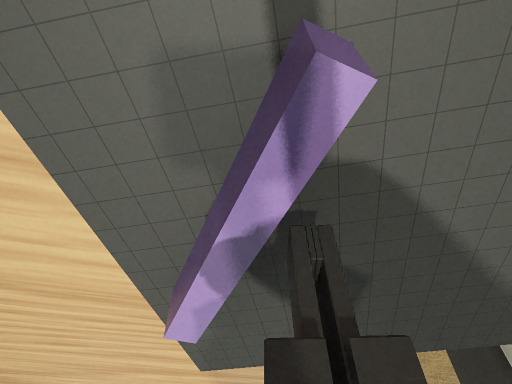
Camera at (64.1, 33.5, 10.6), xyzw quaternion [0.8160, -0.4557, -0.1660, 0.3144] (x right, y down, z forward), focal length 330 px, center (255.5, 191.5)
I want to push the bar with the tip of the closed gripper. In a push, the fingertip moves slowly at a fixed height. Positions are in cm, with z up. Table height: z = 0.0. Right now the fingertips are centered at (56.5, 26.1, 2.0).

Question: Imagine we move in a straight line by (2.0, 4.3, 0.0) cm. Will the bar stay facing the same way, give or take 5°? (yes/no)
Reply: no
